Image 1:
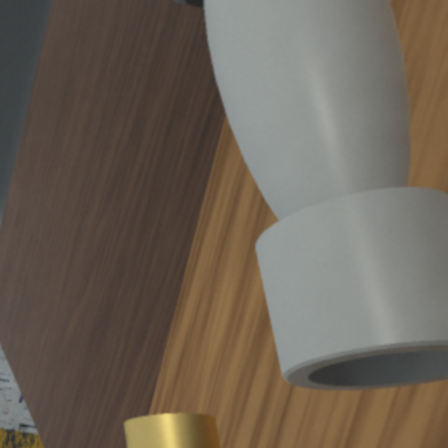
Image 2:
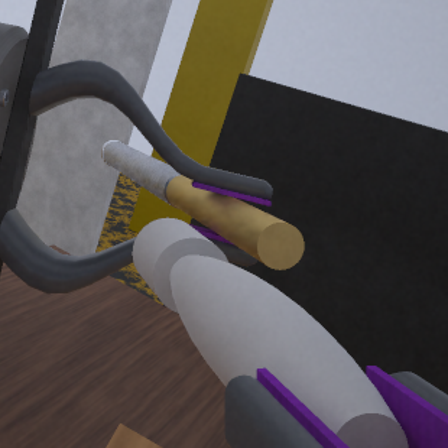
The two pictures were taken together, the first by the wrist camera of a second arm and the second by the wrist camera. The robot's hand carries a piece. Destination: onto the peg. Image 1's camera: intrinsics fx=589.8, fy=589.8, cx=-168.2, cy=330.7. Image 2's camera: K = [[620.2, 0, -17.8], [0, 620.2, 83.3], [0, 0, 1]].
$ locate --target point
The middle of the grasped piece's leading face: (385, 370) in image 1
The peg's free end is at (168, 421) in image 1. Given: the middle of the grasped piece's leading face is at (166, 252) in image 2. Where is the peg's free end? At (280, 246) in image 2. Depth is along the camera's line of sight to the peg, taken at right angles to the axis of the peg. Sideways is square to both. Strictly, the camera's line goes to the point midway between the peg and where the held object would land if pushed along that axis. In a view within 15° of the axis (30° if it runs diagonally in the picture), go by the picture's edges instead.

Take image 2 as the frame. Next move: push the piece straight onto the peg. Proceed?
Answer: No. Shift the piece 2.55 cm right and 0.10 cm up in the image. Then guide it straight on.
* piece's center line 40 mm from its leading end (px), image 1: (295, 40)
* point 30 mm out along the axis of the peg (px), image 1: (136, 222)
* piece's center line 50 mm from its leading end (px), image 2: (285, 368)
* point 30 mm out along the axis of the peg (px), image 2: (369, 295)
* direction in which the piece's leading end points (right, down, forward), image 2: [-0.03, -0.05, 1.00]
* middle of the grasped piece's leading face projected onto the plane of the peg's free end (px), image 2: (166, 251)
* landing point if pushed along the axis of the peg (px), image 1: (386, 374)
